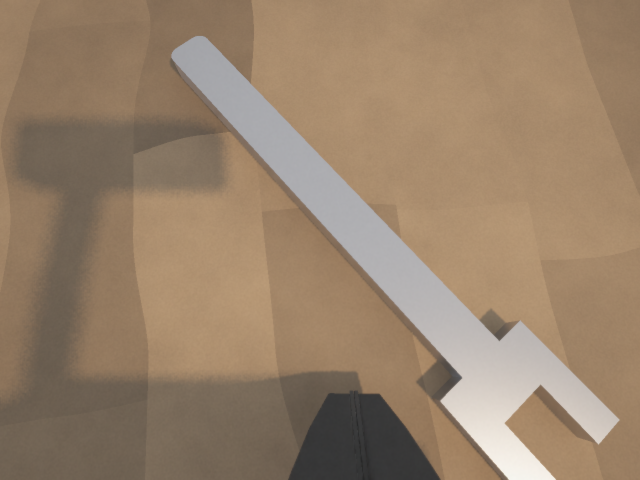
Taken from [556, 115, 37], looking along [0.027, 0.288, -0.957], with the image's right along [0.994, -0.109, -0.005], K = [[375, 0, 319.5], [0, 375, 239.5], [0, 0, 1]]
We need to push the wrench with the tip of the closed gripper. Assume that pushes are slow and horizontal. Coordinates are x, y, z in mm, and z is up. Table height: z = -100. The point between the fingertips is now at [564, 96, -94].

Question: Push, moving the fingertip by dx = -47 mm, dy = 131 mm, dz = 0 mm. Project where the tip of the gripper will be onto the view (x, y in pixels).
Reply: [200, 86]

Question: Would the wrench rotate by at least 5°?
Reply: No.

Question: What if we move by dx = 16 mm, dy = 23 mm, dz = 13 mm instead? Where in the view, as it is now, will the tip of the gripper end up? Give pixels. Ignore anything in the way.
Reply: [399, 331]

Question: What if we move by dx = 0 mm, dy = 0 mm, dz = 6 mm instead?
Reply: [354, 414]
